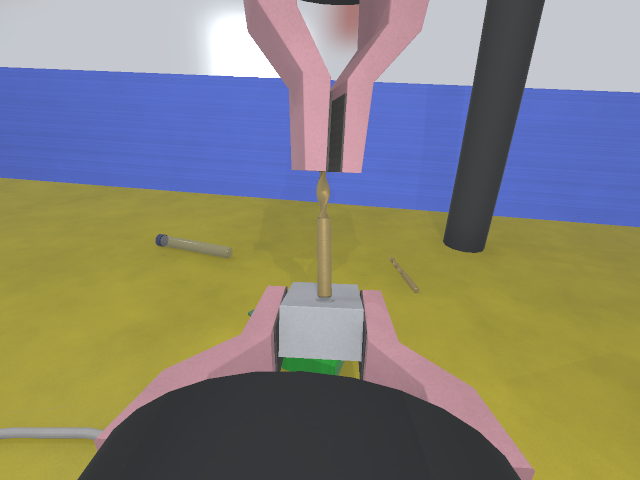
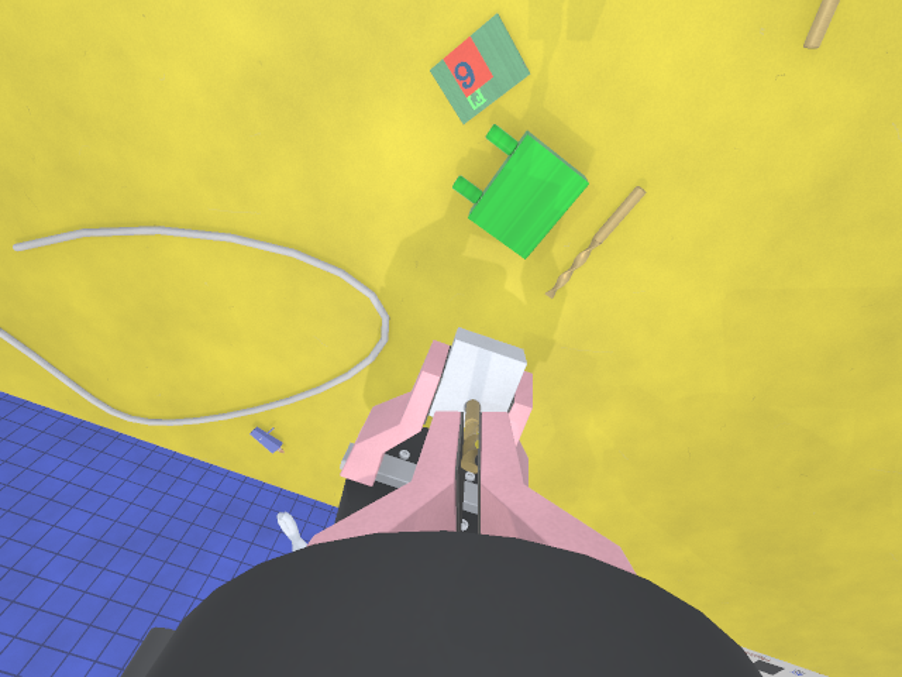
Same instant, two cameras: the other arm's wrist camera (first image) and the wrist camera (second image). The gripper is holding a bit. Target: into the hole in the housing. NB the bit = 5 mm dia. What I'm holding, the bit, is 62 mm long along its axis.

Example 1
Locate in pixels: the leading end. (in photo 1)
(324, 297)
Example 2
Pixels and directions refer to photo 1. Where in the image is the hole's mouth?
(325, 299)
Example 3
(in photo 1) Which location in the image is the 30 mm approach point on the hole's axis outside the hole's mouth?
(328, 213)
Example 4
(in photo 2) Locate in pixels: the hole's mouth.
(472, 408)
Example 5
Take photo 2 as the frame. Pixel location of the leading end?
(473, 405)
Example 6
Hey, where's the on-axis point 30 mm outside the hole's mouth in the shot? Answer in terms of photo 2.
(470, 449)
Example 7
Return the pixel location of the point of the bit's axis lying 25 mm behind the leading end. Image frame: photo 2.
(472, 424)
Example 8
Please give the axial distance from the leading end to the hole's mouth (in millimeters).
1
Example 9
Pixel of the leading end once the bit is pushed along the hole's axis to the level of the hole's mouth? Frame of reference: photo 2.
(473, 405)
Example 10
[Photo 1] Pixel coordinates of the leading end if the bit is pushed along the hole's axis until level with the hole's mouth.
(324, 298)
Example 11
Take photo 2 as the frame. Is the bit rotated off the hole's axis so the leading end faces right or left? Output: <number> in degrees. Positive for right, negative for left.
0.0
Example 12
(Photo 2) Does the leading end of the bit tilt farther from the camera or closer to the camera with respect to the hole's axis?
farther
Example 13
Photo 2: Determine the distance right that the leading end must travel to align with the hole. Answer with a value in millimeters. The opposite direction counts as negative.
0
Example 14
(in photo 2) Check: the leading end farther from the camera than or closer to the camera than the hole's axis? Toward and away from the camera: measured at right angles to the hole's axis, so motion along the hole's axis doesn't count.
closer
